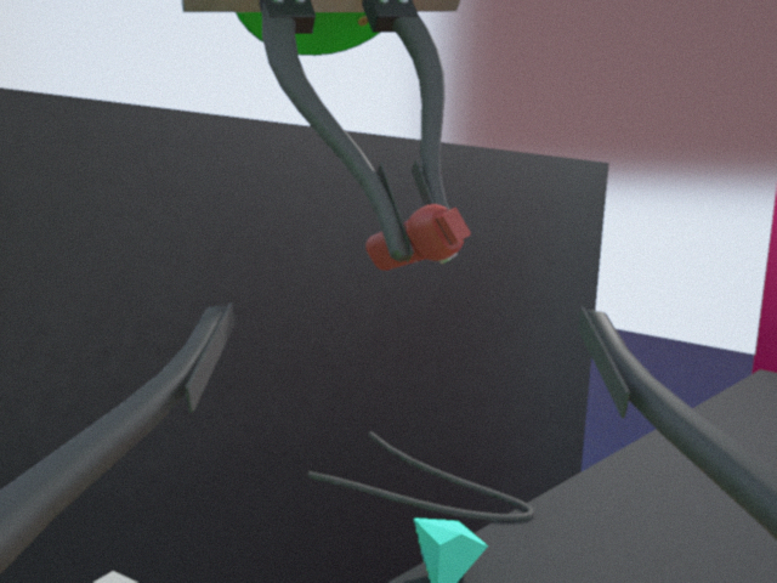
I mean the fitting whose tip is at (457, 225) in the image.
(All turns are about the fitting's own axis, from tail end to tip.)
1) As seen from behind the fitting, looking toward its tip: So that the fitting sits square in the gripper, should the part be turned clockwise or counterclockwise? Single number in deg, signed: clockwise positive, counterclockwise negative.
-24
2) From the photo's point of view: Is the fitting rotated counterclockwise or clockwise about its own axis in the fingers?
Counterclockwise
